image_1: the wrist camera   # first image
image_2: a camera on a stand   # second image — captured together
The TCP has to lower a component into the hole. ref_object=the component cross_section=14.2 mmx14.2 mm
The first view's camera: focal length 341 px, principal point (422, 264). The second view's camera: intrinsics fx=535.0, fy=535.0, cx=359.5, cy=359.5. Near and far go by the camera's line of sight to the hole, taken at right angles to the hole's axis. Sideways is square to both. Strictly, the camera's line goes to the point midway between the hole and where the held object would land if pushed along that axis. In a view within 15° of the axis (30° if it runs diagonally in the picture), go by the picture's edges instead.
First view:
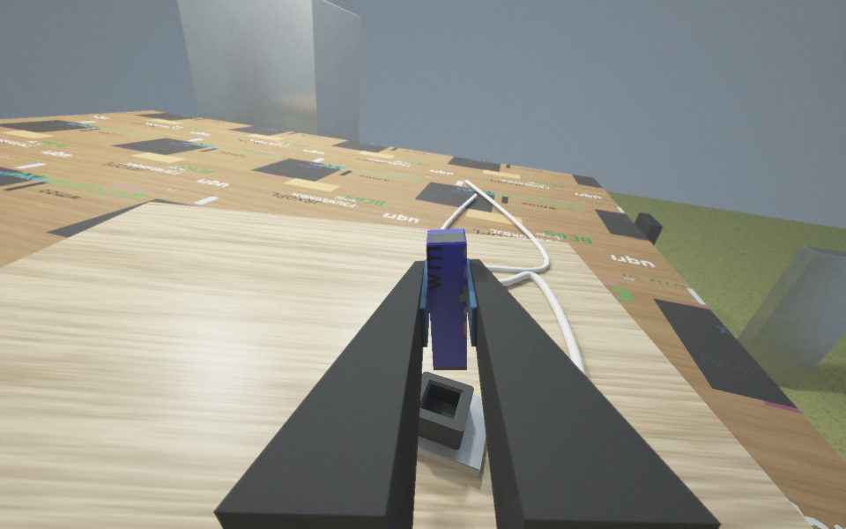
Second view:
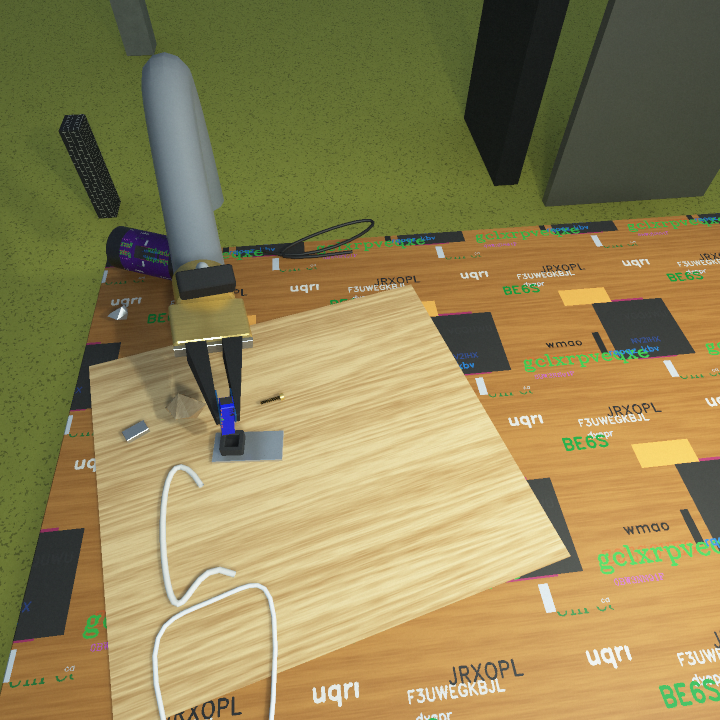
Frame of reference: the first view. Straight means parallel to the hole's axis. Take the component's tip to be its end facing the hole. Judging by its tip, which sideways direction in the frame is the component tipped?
Right
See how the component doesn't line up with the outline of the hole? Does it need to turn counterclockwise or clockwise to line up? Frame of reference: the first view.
clockwise
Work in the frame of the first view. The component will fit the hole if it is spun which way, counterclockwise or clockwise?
clockwise
